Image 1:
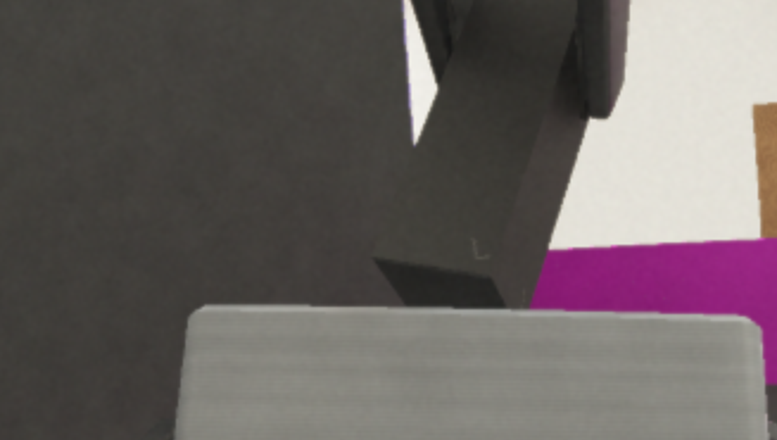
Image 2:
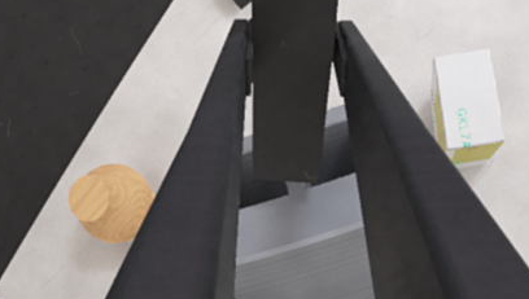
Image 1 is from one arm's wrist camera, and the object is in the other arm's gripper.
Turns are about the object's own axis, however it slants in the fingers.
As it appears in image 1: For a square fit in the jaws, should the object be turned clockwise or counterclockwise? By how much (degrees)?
5.3° clockwise

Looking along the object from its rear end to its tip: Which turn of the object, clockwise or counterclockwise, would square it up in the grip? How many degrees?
5.3° counterclockwise

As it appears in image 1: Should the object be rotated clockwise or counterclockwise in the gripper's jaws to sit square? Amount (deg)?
5.3° clockwise

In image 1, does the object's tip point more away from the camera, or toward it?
toward
